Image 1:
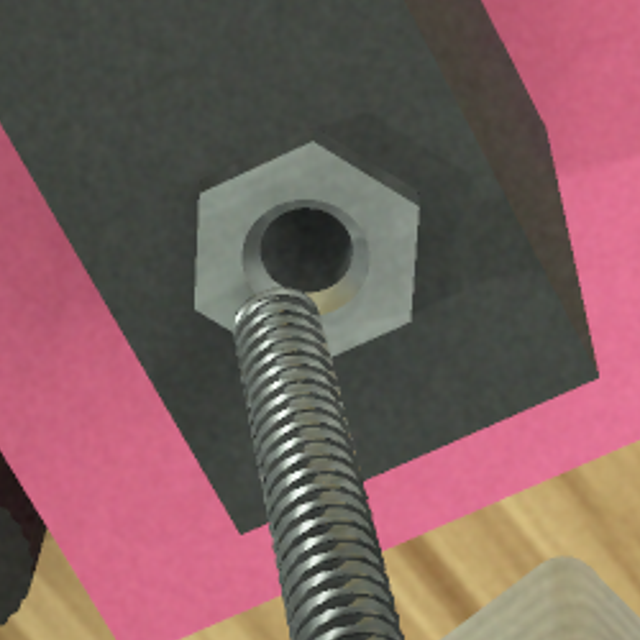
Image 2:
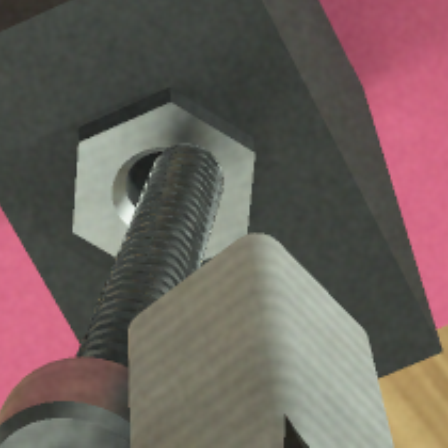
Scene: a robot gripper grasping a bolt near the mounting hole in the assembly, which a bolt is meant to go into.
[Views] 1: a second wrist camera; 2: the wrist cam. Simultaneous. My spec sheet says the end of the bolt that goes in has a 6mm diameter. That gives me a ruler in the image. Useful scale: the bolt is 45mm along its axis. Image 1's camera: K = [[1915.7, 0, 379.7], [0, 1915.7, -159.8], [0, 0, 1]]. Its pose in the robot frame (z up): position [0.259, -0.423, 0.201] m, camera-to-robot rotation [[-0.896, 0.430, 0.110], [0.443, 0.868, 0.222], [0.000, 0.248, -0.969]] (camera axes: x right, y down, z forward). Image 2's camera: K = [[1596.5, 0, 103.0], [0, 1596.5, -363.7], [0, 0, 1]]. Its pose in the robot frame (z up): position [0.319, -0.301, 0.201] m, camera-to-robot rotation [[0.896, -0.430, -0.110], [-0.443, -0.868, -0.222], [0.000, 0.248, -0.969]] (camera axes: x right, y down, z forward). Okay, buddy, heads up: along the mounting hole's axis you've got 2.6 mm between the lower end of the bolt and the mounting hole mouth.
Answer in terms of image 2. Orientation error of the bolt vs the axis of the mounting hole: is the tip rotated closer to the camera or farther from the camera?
farther
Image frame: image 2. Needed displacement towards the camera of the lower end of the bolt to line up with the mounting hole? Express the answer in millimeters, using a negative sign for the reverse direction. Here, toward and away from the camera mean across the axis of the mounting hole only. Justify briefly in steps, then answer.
Image 2: tip at [188, 176], mounting hole at [163, 192]
Image 1: tip at [276, 321], mounting hole at [305, 258]
Let g be the gap along the axis, d the offset away from image 2's camera, and s the offset to the right in image 2
s ≈ 2.1 mm
In image 2 it looks -1.1 mm out along the axis: 0.55 g + 0.83 d - 0.01 s = -1.1
In image 1 it looks 4.2 mm out along the axis: 0.45 g - 0.88 d + 0.14 s = 4.2
Solving: g = 2.7 mm, d = -3.1 mm
=> -3.1
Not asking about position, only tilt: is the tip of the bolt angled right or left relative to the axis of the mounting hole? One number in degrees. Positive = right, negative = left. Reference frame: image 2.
+10
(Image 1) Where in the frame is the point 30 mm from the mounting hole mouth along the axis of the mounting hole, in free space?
[284, 526]
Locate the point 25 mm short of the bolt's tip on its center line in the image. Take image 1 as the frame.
[341, 615]
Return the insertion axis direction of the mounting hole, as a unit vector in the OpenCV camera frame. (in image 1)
[0.00, -0.25, 0.97]
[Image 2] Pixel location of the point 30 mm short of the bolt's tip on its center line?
[121, 368]
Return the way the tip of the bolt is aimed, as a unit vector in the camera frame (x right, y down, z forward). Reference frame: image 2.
[0.19, -0.07, 0.98]
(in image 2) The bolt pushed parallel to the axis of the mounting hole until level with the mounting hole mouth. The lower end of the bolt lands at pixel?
[186, 158]
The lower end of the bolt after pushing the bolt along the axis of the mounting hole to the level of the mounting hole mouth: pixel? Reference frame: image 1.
[278, 302]
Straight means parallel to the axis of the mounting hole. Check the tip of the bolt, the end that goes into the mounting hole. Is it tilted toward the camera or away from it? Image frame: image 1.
Toward the camera
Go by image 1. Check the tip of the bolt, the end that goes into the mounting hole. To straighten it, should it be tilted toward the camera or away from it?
Away from it
